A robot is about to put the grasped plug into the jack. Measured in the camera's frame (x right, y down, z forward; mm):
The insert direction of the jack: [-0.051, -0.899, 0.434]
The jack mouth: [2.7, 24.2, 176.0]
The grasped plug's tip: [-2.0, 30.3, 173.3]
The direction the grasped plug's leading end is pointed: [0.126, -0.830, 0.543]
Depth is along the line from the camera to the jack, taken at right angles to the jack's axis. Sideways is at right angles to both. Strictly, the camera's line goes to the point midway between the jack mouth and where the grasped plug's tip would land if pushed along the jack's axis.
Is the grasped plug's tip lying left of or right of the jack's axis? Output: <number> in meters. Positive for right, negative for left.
-0.0050
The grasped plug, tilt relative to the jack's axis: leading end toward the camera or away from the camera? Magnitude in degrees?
away, 8°
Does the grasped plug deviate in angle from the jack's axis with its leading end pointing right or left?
right
